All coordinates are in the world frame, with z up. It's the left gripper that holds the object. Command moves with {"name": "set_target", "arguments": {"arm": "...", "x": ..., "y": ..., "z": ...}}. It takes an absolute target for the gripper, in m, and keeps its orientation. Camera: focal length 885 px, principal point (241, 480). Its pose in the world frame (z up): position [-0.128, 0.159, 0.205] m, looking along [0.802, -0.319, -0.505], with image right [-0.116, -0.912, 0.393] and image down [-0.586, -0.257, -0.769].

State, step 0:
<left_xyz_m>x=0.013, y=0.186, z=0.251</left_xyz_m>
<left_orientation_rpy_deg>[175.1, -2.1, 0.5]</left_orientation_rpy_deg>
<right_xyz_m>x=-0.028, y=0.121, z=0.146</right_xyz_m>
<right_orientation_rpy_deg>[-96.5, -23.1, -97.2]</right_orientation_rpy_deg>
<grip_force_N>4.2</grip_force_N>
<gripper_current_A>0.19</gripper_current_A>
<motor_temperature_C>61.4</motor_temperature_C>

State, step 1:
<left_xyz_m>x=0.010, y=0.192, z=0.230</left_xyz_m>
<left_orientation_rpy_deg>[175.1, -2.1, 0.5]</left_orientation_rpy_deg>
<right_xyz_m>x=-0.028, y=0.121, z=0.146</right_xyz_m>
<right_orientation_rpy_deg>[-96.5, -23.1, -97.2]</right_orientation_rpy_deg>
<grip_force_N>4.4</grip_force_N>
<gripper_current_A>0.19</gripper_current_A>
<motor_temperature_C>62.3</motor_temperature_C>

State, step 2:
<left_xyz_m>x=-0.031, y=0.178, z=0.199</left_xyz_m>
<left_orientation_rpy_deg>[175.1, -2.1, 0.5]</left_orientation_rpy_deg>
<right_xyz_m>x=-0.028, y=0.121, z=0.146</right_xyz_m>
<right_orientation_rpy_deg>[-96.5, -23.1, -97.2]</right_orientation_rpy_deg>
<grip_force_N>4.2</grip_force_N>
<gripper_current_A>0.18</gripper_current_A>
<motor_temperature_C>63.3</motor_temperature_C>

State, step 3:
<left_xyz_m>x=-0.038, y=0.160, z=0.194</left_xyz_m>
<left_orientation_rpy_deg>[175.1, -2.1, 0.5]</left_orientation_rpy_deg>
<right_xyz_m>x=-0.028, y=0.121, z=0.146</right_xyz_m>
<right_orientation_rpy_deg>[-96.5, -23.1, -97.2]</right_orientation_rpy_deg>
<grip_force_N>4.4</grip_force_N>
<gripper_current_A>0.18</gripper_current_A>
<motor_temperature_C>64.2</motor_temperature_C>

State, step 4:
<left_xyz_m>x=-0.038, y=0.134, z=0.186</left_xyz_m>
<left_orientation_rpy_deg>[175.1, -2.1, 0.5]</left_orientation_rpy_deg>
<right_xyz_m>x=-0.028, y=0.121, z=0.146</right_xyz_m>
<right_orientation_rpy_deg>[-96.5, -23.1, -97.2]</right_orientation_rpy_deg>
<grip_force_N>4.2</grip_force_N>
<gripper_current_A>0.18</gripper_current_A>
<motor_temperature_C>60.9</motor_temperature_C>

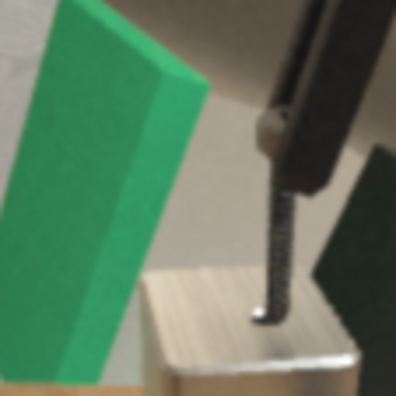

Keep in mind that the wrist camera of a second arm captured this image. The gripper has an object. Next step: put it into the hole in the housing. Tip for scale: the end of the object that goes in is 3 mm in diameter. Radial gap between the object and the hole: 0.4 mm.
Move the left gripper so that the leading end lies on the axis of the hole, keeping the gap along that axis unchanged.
{"name": "set_target", "arguments": {"arm": "left", "x": -0.035, "y": 0.135, "z": 0.186}}

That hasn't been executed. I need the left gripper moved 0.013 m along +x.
{"name": "set_target", "arguments": {"arm": "left", "x": -0.025, "y": 0.134, "z": 0.186}}

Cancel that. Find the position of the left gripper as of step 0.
x=0.013, y=0.186, z=0.251
